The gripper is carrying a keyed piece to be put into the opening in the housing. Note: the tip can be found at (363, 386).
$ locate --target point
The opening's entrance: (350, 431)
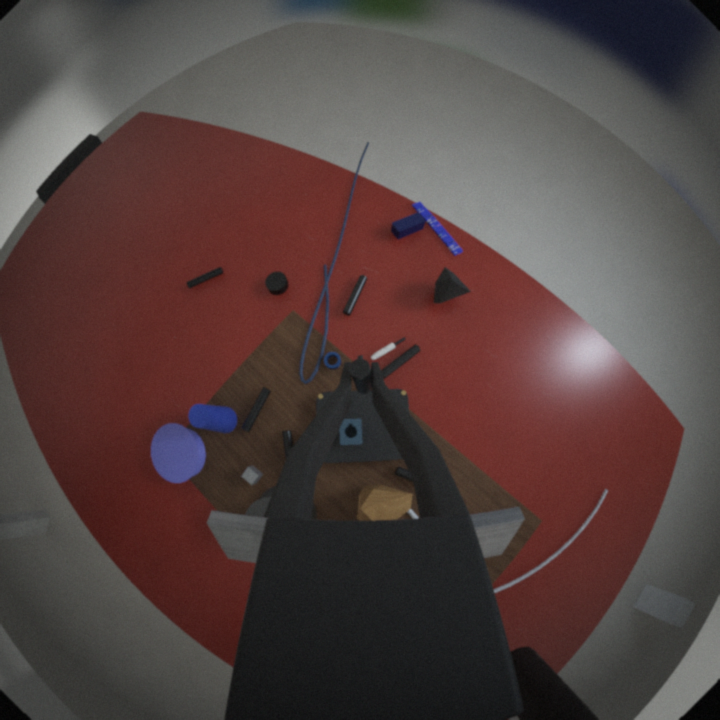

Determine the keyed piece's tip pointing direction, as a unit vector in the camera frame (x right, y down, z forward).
[0.06, 0.26, 0.96]
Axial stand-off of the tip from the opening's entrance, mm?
Hard to tell from nearly end-on: roughly 76 to 107 mm. A look from the side would settle it.
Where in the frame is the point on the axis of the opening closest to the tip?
(349, 430)
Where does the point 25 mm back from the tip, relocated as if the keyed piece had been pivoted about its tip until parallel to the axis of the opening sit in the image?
(364, 380)
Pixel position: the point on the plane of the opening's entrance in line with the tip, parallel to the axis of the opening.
(361, 399)
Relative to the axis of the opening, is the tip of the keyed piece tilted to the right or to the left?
Right
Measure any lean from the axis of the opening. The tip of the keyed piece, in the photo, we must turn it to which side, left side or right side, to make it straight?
left
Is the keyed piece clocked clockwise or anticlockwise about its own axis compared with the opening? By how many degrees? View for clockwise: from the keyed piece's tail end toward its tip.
2 degrees clockwise
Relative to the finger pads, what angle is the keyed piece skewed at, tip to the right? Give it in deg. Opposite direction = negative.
+3
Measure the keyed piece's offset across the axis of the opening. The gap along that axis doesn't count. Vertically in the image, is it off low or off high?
High
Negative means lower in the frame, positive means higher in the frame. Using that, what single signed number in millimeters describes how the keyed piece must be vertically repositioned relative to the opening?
-32.2 mm
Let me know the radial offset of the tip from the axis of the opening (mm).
33.9
